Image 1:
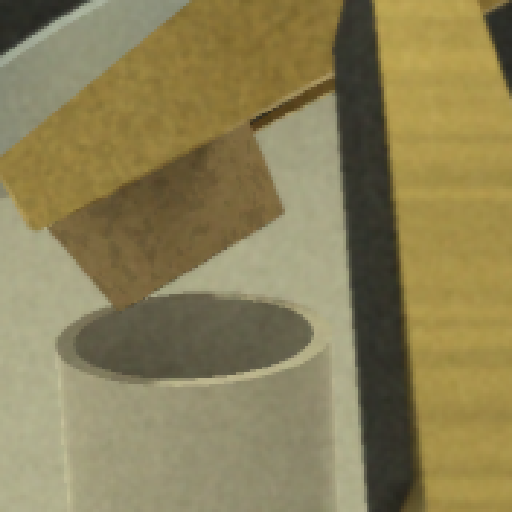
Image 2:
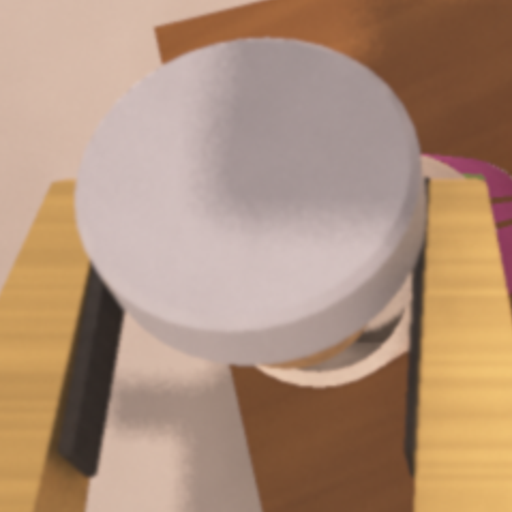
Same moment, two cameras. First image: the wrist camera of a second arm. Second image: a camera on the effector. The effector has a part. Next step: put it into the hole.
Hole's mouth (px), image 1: [193, 336]
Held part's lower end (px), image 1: [202, 262]
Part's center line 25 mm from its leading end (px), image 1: [76, 54]
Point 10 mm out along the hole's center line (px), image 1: [187, 243]
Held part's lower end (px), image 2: [294, 291]
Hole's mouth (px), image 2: [314, 273]
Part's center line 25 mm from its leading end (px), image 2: [250, 178]
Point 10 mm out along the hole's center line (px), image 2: [287, 281]
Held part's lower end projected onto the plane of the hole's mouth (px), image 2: [315, 285]
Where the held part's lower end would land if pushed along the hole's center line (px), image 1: [206, 336]
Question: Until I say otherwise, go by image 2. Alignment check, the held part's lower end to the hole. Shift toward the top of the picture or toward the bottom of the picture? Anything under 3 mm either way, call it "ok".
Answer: ok
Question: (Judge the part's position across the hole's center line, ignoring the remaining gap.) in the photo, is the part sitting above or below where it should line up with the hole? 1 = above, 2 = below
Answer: 2
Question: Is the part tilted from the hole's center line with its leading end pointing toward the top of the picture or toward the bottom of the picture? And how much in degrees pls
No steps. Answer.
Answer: Down, 29°
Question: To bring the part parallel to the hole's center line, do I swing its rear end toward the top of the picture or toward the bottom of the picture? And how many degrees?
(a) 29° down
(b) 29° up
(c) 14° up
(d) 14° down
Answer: a
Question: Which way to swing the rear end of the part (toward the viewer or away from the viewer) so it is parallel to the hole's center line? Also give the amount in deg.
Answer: Away, 17°
